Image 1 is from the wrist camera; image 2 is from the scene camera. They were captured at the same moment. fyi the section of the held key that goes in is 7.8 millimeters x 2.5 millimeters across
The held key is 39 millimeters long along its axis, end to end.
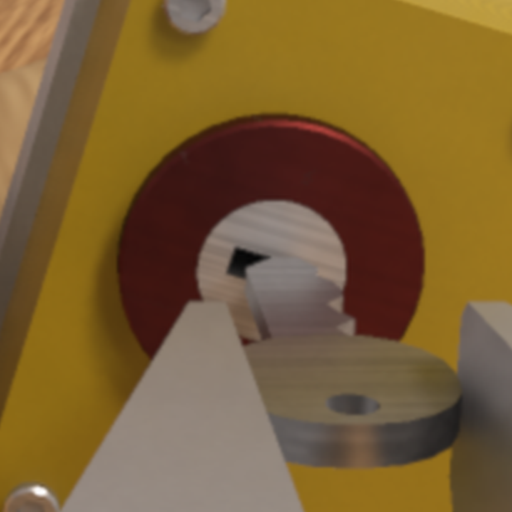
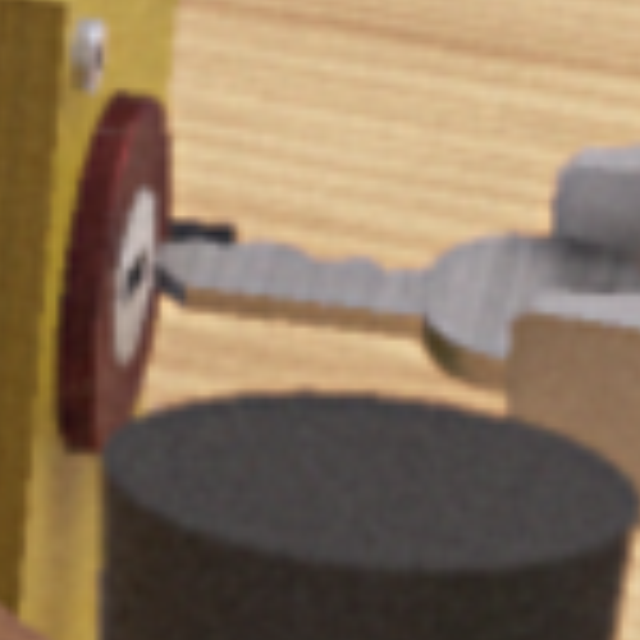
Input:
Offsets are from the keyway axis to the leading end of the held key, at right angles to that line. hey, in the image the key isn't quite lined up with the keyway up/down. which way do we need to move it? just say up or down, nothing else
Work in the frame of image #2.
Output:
down
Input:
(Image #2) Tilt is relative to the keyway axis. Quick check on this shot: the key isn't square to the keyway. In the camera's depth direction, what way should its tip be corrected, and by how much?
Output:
Away from the camera, 2°
